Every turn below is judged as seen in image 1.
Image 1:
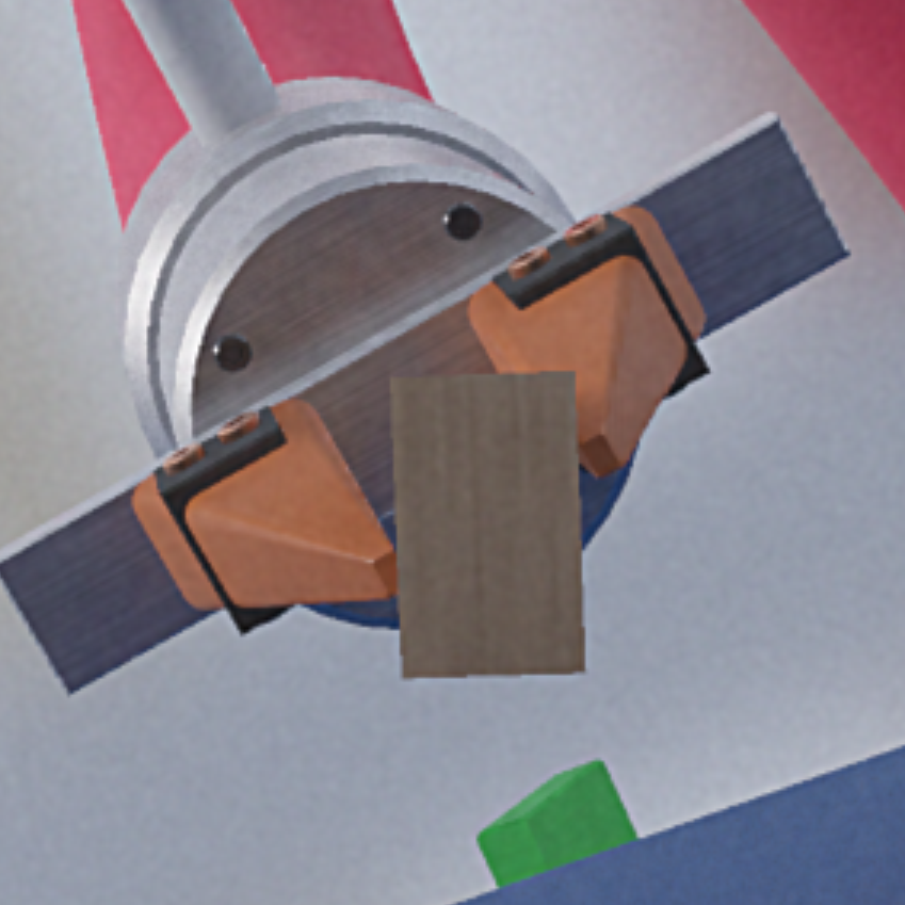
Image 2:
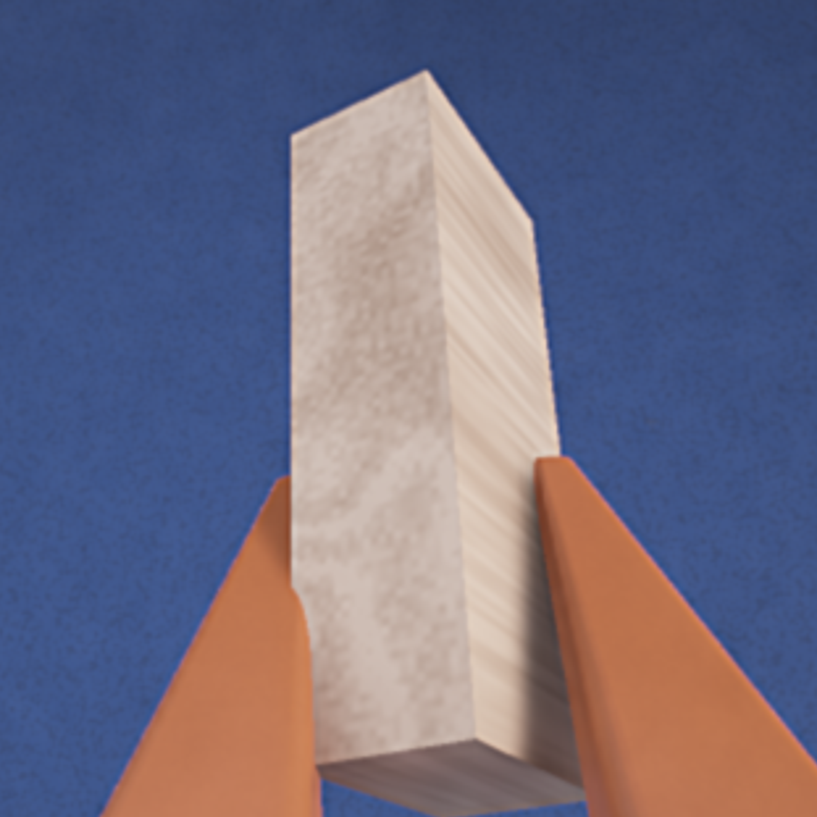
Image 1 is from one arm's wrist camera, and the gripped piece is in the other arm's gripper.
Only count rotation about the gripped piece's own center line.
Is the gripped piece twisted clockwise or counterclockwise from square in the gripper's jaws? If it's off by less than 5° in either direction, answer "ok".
clockwise
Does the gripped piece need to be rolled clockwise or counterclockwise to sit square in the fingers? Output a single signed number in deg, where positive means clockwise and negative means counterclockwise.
-27
